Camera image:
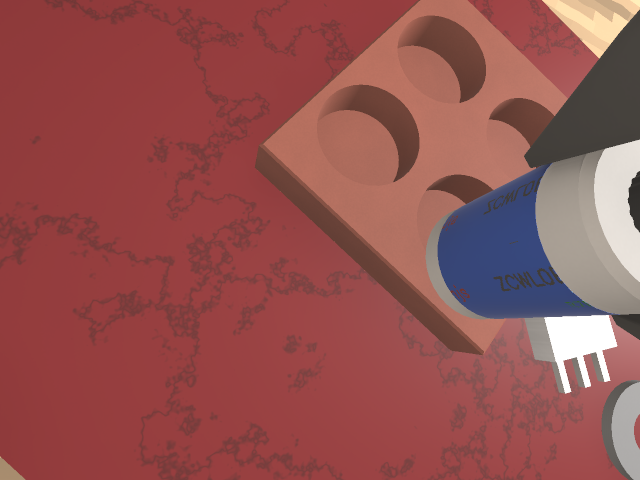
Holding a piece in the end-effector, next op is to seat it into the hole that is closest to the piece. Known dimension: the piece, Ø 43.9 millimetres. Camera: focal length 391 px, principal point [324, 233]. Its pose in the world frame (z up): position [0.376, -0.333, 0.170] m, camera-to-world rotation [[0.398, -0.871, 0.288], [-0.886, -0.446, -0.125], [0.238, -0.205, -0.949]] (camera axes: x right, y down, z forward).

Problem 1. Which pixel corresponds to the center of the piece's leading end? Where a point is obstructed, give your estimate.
[473, 262]
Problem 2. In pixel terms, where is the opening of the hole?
[466, 225]
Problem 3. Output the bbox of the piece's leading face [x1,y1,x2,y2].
[427, 215, 516, 313]
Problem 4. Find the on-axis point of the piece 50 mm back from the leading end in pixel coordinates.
[582, 234]
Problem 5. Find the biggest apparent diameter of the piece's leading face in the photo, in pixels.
102 px
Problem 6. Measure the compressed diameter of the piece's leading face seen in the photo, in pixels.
85 px
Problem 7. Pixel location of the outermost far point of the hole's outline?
[508, 213]
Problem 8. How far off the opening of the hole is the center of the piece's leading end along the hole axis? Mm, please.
8.8 mm
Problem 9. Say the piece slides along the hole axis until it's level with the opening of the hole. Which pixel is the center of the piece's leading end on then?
[460, 265]
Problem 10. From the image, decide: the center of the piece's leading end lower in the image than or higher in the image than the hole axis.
Lower
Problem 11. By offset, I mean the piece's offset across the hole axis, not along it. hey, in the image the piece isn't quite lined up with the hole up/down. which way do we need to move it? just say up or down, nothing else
up
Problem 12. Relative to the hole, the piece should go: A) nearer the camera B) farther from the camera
B
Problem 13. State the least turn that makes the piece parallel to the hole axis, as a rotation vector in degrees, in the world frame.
[0, -1, 0]
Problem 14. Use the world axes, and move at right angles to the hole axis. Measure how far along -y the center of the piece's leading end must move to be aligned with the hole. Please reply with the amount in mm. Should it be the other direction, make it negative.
-3.6
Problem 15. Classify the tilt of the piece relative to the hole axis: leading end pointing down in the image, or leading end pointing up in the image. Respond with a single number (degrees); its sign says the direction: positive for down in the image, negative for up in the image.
1
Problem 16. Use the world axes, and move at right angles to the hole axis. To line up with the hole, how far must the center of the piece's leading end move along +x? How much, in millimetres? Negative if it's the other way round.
17.6
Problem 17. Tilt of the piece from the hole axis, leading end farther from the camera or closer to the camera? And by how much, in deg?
Closer, 1°
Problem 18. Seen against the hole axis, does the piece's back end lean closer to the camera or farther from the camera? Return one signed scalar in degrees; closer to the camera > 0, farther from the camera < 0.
-1
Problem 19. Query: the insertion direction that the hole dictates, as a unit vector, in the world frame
[0.00, 0.00, -1.00]
